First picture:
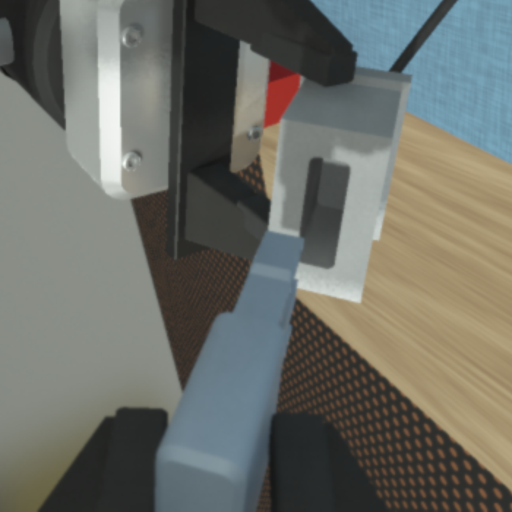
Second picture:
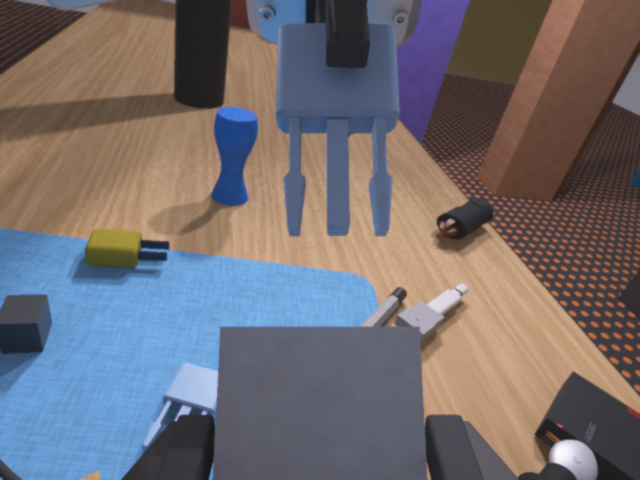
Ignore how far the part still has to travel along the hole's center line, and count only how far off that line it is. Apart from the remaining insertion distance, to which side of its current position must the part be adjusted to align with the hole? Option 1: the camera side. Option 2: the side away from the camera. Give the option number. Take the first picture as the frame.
1
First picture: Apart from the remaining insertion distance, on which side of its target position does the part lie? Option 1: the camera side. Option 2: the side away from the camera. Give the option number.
2
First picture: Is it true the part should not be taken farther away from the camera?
Yes
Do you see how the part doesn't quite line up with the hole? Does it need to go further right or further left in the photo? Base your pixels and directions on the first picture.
It needs to go further right.
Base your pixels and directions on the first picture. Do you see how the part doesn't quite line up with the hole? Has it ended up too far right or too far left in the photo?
It's ended up too far left.
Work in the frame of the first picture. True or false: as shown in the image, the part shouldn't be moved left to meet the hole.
True
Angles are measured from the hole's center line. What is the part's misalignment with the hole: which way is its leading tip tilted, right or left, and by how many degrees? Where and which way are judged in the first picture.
Left, 2 degrees
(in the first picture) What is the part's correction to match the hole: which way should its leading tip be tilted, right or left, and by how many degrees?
Right, 2 degrees
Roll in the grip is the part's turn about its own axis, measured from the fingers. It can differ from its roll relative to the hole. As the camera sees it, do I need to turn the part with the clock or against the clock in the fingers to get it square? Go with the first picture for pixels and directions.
against
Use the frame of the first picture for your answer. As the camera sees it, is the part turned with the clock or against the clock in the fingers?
with
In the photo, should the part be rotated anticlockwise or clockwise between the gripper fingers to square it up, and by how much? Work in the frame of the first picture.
It should be rotated 2° anticlockwise between the fingers.
